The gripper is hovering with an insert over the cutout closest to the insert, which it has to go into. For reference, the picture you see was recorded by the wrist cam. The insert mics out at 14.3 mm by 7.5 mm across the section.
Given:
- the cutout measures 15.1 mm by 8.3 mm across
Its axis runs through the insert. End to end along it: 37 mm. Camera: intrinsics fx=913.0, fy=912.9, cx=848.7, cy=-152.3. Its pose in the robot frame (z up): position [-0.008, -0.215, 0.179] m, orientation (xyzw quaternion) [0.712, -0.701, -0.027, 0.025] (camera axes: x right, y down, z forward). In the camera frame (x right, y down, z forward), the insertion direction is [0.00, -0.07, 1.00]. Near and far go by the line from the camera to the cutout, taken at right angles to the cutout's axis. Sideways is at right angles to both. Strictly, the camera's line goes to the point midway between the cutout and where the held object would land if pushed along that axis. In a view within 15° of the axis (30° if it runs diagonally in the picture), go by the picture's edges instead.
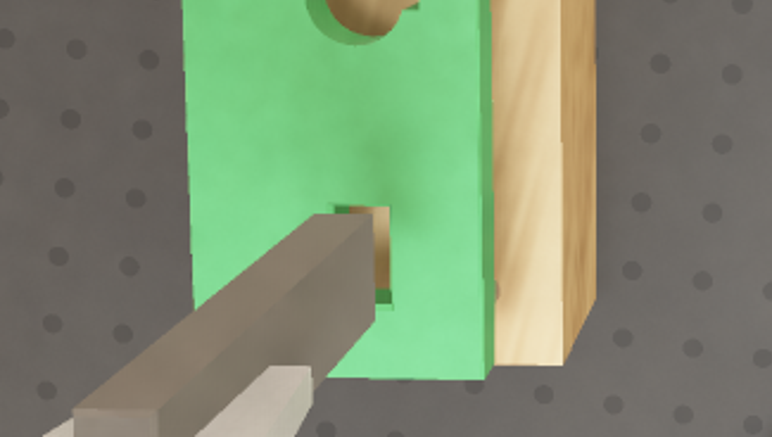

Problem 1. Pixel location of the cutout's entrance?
[360, 257]
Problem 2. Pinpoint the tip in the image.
[347, 265]
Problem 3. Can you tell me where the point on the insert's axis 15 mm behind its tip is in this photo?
[274, 335]
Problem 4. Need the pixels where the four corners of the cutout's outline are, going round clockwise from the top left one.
[331, 207], [387, 208], [389, 306], [333, 305]
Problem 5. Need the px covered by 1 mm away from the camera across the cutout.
6.5
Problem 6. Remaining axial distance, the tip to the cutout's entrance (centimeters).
1.56 cm
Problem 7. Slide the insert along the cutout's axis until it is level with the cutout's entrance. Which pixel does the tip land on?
[405, 209]
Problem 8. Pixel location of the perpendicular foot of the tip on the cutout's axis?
[295, 319]
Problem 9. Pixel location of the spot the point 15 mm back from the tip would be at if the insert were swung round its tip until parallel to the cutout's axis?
[274, 335]
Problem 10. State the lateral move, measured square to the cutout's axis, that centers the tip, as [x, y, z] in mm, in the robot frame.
[-7.5, 6.9, 0.0]
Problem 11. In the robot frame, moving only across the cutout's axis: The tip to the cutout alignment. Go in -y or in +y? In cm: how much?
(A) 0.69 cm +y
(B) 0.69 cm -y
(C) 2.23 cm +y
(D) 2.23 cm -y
A
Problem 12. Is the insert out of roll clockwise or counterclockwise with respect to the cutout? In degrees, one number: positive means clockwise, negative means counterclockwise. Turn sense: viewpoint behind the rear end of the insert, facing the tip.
0
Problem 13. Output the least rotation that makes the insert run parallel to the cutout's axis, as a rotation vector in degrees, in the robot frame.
[0, 0, 0]
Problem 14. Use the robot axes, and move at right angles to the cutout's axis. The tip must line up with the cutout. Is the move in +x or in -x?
-x
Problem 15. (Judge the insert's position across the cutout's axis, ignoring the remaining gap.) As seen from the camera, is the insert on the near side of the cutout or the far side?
near
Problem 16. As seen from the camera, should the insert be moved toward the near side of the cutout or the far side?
far
